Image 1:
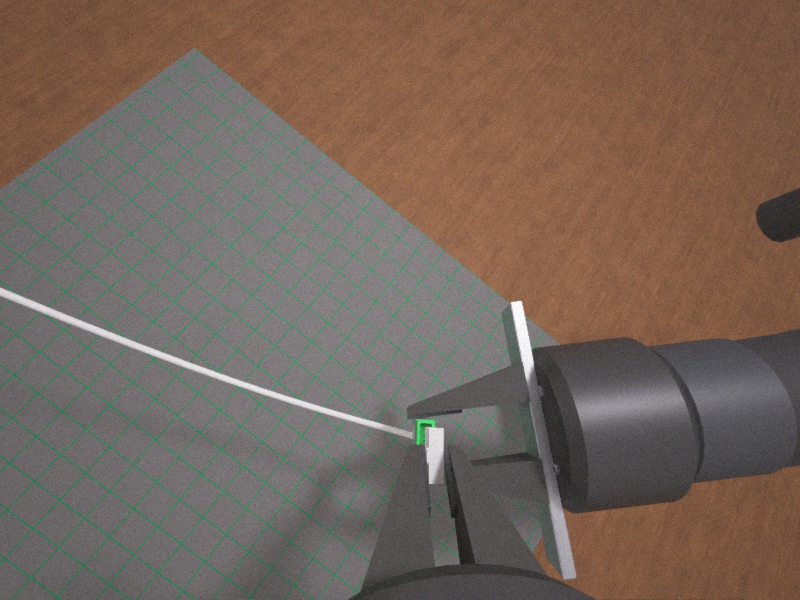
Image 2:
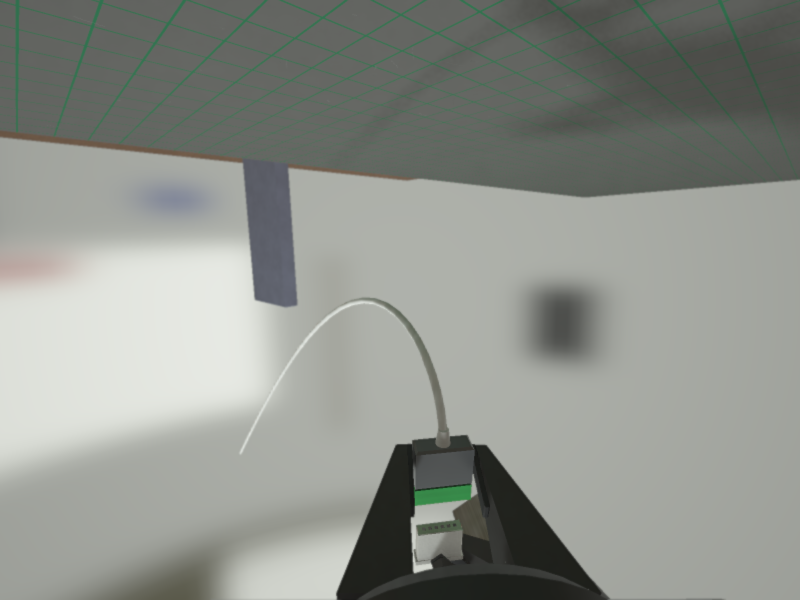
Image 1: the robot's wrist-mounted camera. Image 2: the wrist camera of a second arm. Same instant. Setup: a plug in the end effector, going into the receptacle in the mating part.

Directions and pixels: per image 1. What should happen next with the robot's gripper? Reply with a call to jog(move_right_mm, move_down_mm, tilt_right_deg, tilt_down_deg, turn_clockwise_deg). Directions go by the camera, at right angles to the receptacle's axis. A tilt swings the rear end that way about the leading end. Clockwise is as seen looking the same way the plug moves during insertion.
jog(0.0, -0.2, 0, 0, 0)
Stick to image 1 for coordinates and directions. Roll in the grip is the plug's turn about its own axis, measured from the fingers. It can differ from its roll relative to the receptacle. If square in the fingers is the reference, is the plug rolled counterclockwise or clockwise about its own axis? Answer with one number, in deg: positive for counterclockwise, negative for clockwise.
0
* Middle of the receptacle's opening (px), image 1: (426, 444)
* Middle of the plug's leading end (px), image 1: (430, 450)
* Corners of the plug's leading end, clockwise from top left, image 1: (424, 427), (436, 427), (437, 473), (424, 473)
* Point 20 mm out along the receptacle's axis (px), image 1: (432, 450)
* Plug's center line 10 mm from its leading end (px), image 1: (434, 453)
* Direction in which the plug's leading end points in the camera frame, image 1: [-0.06, 0.24, 0.97]
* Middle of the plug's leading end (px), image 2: (439, 527)
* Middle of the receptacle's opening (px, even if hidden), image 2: (440, 494)
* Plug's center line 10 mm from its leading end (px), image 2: (438, 545)
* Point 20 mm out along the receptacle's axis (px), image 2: (438, 534)
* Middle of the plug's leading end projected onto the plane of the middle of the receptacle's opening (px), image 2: (440, 494)
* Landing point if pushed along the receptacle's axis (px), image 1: (425, 445)
